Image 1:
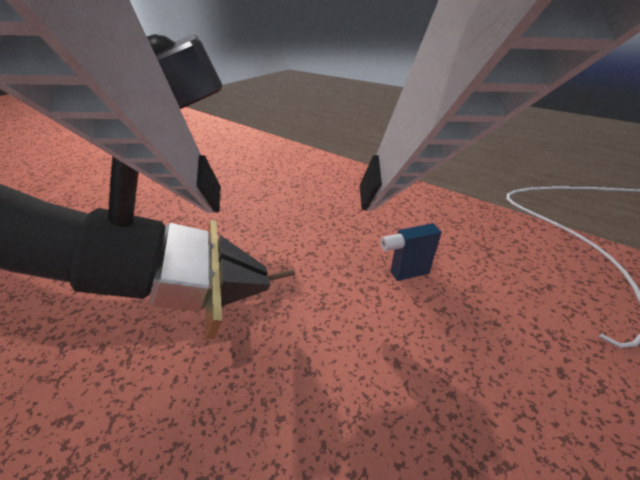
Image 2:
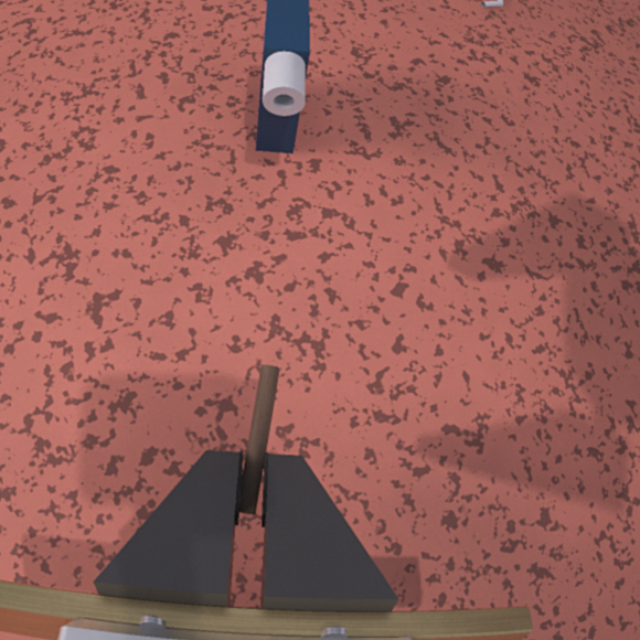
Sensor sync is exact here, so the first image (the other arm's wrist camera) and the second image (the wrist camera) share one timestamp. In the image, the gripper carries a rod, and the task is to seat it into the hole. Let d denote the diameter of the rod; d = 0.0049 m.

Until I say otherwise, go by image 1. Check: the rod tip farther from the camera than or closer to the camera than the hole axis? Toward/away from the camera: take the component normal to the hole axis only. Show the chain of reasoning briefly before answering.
Image 1: tip at [294, 272], hole at [383, 244]
Image 2: tip at [270, 367], hole at [283, 101]
Let g be the gap along the axis, d the offset away from image 1's camera, and s the offset downward in image 1
s ≈ 7.8 mm
In image 1 it looks 76.0 mm out along the axis: 0.91 g + 0.41 d - 0.01 s = 76.0
In image 2 it looks -0.6 mm across the axis (right is positive): -0.76 d + 0.65 s = -0.6
Solving: g = 80.2 mm, d = 7.5 mm
Answer: farther
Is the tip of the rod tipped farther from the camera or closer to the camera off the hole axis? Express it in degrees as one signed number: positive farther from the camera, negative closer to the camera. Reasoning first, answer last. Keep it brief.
If it were straight, the rod would be seen about 83° from end-on
It's seen about 92° from end-on
Its tail end leans 92 - 83 = 9° farther from the camera, so its tip points closer to the camera
Answer: -9
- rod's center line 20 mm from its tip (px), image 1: [271, 277]
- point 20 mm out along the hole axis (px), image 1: [362, 248]
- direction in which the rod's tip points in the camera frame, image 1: [0.98, -0.22, 0.05]
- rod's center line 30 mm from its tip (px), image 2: [250, 486]
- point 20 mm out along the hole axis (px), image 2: [282, 151]
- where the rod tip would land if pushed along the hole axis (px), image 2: [281, 124]
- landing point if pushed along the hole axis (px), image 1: [382, 253]
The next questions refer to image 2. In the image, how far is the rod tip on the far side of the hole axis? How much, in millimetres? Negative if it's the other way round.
10.7
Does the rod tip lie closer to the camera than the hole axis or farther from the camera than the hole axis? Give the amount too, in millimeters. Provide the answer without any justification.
farther, 10.7 mm
